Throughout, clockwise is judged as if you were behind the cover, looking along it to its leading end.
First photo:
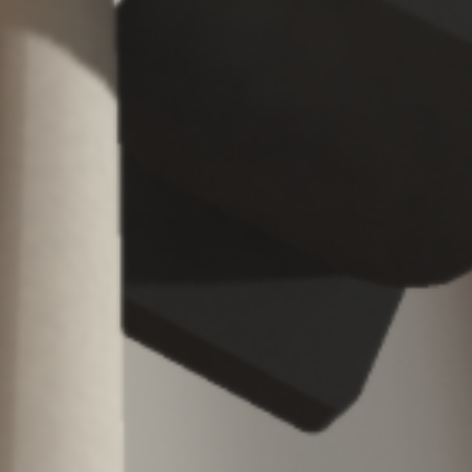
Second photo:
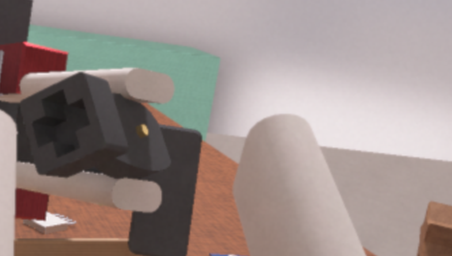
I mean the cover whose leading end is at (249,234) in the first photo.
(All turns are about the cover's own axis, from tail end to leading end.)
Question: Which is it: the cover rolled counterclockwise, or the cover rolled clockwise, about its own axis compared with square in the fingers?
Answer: clockwise
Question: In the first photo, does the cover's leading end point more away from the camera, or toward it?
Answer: away
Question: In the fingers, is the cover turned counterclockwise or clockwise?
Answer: clockwise
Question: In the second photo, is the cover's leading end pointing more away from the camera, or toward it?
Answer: toward
